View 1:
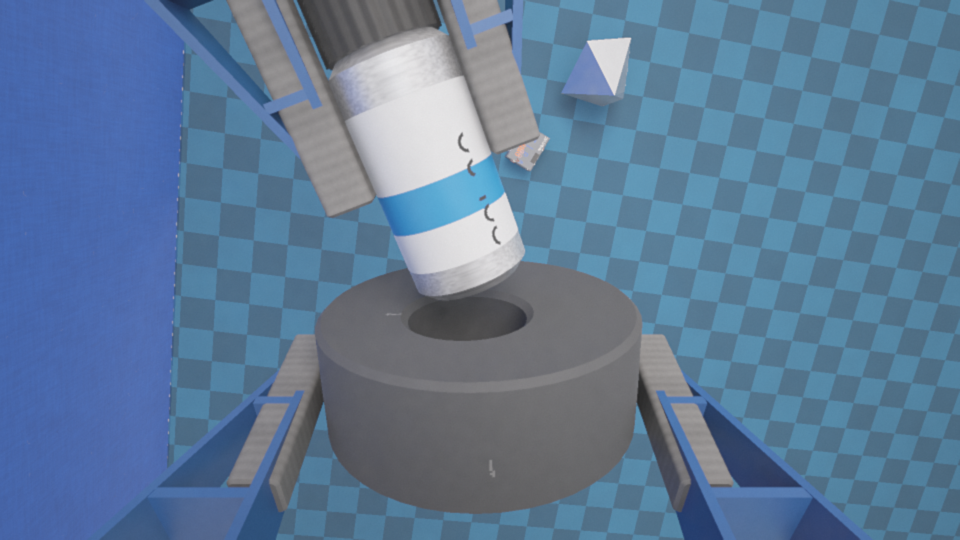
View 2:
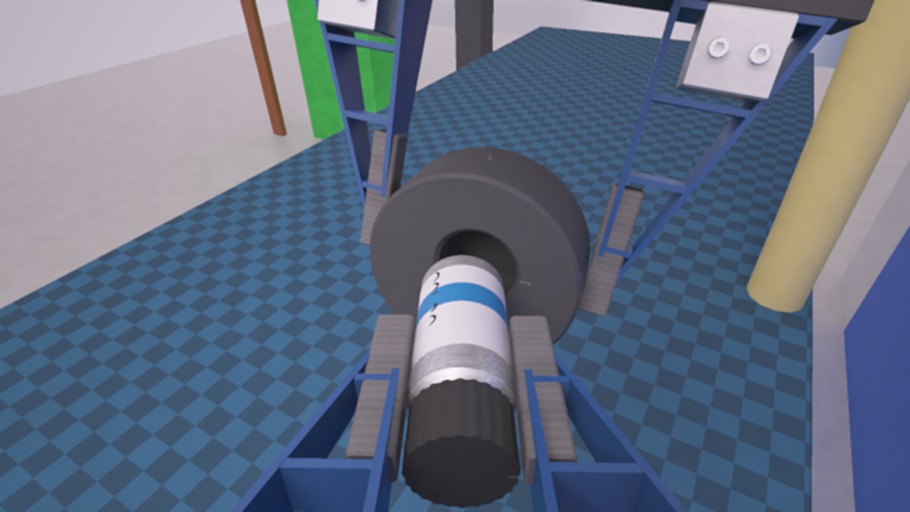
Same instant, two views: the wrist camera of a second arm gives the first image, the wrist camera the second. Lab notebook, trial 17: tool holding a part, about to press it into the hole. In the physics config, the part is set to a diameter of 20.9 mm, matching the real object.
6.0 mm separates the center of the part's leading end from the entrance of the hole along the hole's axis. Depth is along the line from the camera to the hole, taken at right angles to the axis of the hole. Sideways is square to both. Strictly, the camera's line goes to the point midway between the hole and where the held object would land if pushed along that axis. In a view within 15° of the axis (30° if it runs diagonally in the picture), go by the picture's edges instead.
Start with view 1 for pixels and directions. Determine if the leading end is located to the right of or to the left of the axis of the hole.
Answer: Right

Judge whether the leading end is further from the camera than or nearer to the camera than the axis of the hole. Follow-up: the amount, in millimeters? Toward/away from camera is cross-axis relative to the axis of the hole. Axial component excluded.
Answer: Further, 1.6 mm

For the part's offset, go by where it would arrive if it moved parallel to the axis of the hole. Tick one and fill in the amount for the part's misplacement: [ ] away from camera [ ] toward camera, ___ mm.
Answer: Away from camera, 1.6 mm

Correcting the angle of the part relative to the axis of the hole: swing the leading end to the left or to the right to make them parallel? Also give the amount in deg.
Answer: Left, 19°

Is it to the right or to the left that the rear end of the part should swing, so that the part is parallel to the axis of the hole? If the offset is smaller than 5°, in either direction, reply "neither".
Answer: Right
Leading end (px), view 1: (474, 277)
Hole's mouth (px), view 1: (467, 311)
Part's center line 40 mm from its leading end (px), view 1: (388, 58)
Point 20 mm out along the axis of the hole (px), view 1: (463, 204)
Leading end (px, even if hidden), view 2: (462, 285)
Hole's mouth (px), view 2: (475, 269)
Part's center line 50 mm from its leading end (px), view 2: (461, 454)
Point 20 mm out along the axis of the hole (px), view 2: (449, 313)
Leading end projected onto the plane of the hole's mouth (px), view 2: (469, 273)
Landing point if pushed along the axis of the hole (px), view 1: (475, 308)

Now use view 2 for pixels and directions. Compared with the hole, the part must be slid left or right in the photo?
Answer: Right

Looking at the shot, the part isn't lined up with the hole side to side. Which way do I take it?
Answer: Right
